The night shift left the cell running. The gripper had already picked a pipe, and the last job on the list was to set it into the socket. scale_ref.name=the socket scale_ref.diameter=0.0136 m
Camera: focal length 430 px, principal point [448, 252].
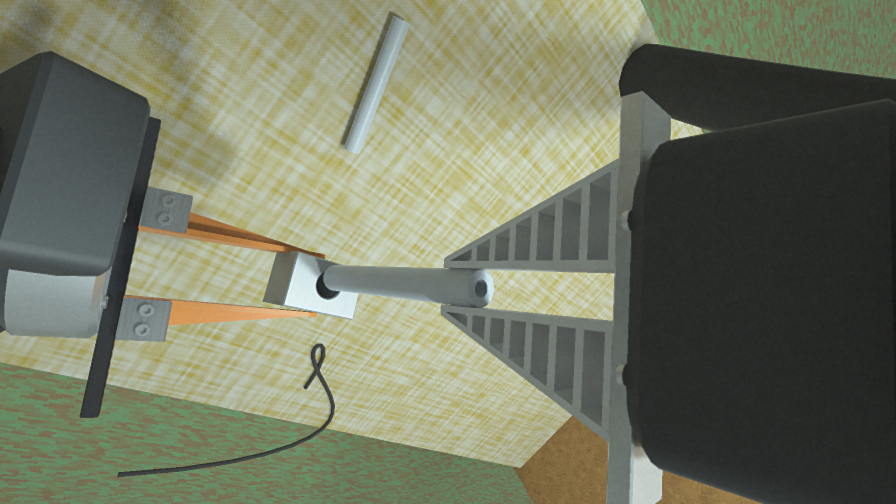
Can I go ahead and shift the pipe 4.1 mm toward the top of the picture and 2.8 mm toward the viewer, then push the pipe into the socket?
No. That move goes the wrong way. Shift the pipe 4.1 mm toward the bottom of the picture and 2.8 mm toward the viewer. Then push it straight in.
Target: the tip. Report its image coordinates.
[335, 277]
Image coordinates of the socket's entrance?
[329, 285]
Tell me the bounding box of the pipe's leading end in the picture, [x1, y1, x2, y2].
[323, 265, 346, 290]
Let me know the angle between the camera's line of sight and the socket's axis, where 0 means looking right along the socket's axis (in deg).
28°
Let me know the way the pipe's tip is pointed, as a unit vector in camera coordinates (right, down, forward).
[-0.67, 0.01, 0.74]
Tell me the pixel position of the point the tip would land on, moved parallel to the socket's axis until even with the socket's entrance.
[335, 277]
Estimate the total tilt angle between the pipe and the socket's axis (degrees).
1°
